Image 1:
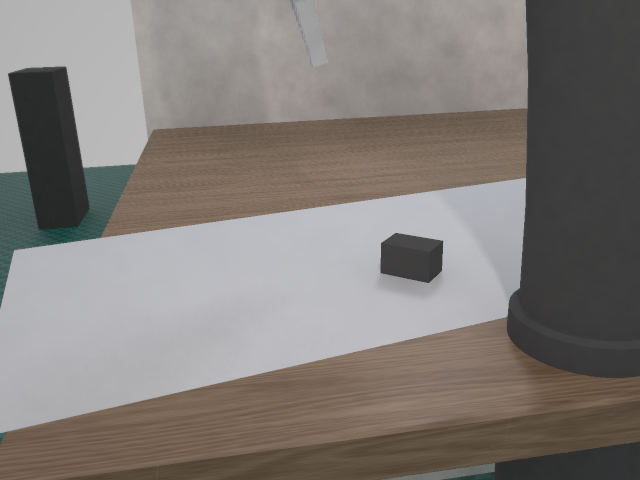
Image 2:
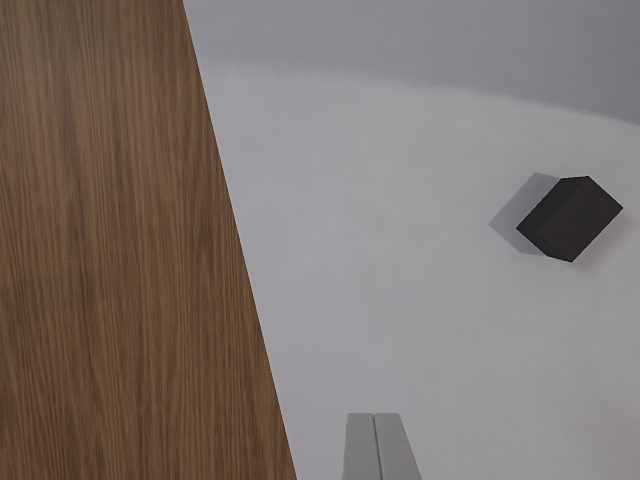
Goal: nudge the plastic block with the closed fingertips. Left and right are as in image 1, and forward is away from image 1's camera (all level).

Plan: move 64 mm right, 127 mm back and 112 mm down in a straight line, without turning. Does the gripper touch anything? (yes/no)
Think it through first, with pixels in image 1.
Path of the gripper's tip: (319, 64) to (412, 237)
Height above the table: 145 mm to 33 mm
Nothing is in the way.
Answer: no
